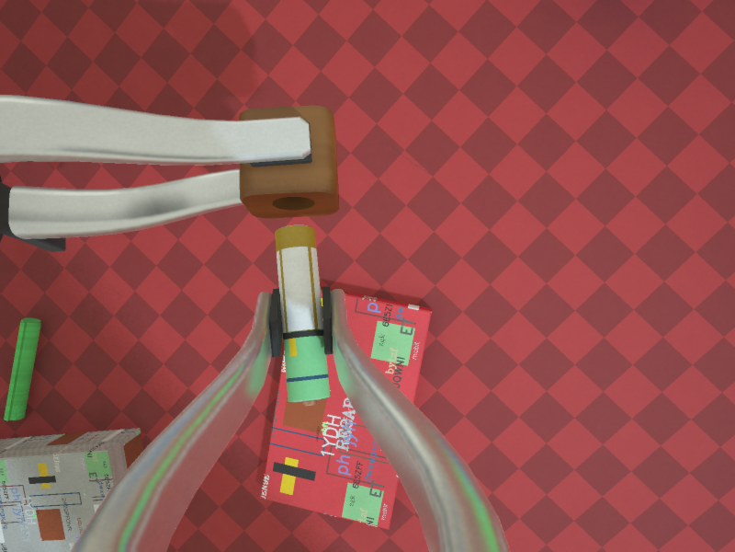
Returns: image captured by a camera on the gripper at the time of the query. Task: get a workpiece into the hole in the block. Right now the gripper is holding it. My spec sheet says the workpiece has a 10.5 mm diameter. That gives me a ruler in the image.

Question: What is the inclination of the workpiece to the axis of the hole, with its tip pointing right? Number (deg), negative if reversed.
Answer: -3
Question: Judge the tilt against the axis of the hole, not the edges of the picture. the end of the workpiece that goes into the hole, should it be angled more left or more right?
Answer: right
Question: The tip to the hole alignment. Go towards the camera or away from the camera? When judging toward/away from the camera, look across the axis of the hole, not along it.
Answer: Away
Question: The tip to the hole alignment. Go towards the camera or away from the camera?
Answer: Away
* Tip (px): (294, 230)
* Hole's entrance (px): (293, 203)
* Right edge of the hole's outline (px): (315, 203)
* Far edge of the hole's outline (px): (293, 210)
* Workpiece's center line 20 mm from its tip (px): (301, 304)
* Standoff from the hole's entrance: 8.9 mm
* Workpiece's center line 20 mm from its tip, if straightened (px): (297, 305)
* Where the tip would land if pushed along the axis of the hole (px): (293, 197)
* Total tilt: 3°
